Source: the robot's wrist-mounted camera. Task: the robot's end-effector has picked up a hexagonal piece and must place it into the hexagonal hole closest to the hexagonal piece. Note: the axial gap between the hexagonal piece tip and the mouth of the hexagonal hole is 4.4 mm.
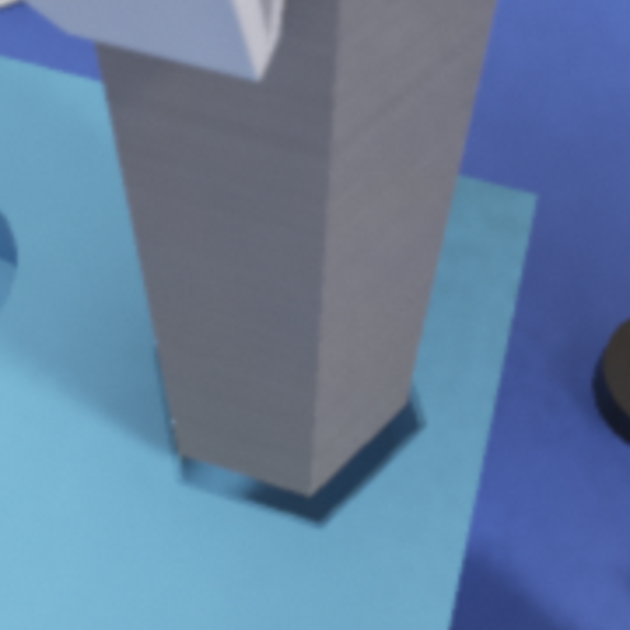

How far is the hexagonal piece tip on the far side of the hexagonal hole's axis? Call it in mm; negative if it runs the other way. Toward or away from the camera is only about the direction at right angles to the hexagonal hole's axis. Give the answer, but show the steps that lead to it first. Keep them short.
Tip at (279, 368), hexagonal hole at (286, 383)
Gap along the axis ≈ 4.4 mm
Pushed straight in, it lands at (279, 380)
Its miss has a component of 3.0 px further from the camera
Scale that way ≈ 6.79 px/mm
Offset = 3.0 / 6.79 = 0.4 mm
Answer: 0.4
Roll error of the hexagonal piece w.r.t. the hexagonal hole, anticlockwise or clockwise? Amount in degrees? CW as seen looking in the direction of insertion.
0°
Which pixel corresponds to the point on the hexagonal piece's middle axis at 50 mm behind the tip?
(278, 184)
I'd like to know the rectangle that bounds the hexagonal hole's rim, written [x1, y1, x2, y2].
[161, 267, 414, 516]
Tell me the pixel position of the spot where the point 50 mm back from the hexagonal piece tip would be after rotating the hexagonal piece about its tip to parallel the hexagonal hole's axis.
(278, 184)
